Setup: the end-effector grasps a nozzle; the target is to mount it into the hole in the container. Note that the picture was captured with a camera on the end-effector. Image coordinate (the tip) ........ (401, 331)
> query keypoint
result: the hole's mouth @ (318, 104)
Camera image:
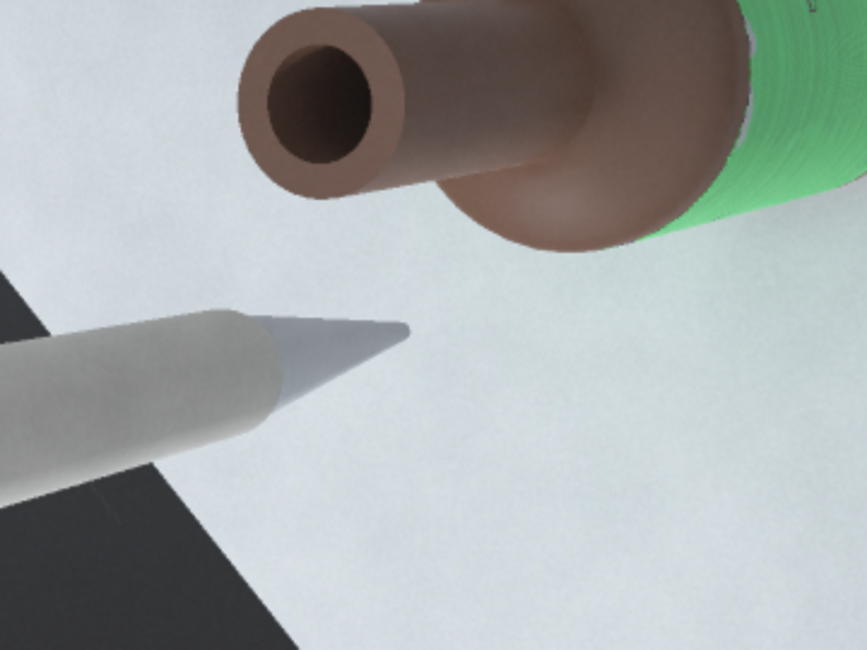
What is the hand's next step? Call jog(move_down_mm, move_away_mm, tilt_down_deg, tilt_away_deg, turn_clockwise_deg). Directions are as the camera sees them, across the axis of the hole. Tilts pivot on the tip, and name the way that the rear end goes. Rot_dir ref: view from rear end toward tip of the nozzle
jog(-22.4, 7.1, 2, 11, 0)
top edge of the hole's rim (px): (308, 45)
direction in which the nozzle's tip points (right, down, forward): [0.46, -0.10, 0.88]
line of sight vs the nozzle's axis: 18°
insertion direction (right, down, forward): [0.61, -0.16, 0.78]
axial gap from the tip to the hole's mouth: 5.3 mm
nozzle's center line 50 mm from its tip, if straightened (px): (88, 420)
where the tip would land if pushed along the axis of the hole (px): (427, 323)
